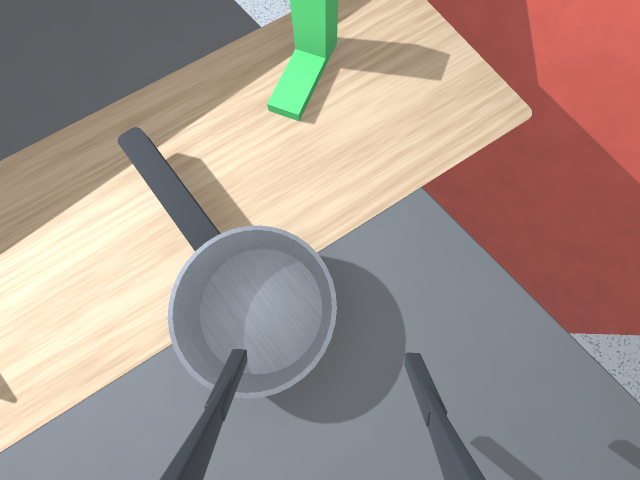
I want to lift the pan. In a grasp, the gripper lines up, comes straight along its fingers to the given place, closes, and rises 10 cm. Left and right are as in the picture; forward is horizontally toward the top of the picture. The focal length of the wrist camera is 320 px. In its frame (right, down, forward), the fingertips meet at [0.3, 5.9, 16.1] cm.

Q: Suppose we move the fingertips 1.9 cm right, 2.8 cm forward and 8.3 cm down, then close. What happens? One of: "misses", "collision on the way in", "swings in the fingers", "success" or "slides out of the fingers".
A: swings in the fingers

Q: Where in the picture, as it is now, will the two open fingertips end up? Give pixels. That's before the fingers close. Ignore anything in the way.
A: [298, 307] and [400, 309]

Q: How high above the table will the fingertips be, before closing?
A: 1.4 cm
